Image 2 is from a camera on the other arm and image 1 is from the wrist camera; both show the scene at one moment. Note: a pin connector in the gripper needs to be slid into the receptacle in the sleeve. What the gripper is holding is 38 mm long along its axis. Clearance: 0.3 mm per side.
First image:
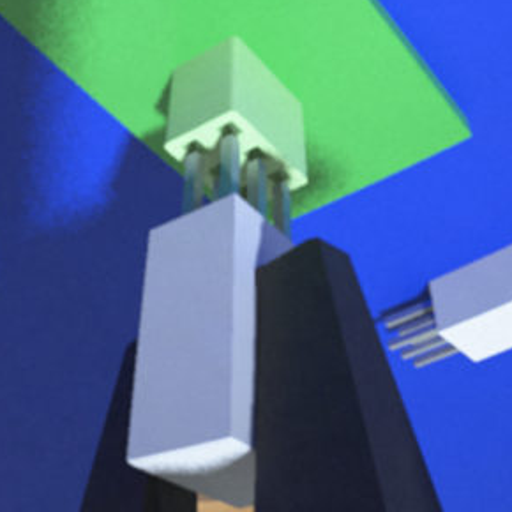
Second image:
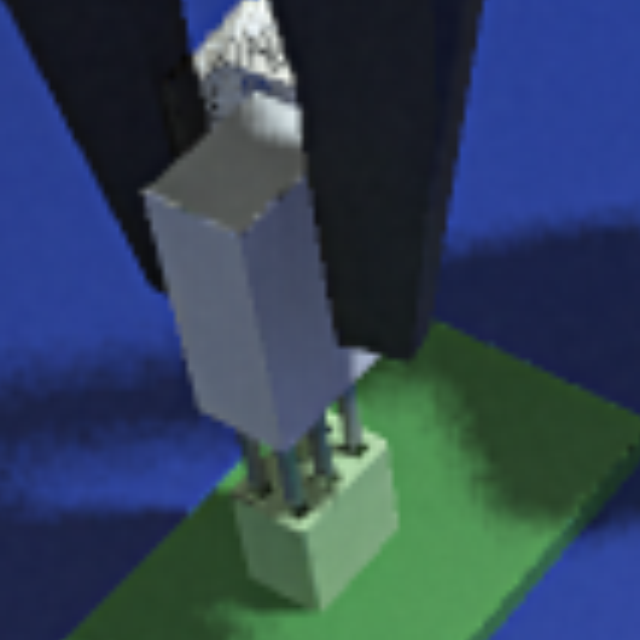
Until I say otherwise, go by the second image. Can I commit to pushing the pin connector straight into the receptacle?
Yes. It's lined up and straight, so guide it straight in.

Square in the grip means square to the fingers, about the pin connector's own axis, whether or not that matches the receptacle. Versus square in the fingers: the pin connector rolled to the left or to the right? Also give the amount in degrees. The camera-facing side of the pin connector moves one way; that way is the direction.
Left, 11°

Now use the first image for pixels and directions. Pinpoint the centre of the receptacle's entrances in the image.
(237, 164)

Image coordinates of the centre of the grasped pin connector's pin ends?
(238, 172)

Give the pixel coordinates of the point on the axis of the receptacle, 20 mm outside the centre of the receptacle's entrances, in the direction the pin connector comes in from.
(235, 308)

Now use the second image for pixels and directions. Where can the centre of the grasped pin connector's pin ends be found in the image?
(306, 461)

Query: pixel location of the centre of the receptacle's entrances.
(308, 467)

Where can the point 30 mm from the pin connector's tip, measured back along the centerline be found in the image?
(261, 231)

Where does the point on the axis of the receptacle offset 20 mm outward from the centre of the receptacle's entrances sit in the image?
(280, 322)

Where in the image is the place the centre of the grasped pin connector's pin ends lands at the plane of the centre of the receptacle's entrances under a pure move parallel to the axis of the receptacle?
(307, 469)

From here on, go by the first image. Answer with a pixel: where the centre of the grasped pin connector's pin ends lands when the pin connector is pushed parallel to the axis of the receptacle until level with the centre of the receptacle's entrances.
(239, 165)
